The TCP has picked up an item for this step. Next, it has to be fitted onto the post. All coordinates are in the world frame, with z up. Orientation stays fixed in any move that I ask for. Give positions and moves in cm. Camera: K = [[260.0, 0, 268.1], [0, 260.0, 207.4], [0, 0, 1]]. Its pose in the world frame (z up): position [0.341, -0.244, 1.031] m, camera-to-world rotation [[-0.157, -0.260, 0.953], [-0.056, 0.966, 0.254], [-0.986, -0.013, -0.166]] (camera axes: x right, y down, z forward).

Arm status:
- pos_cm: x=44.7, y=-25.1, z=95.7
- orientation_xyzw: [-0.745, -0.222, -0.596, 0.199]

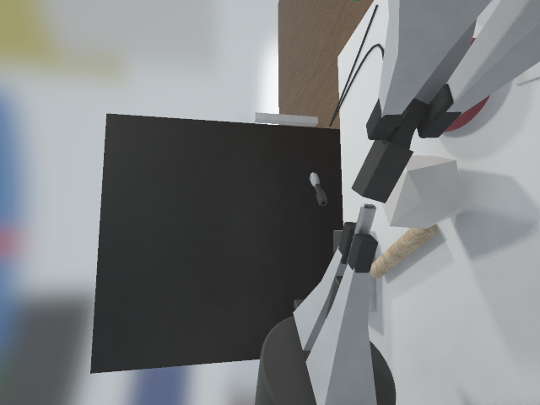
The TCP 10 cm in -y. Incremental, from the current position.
x=0.0, y=-10.0, z=0.0
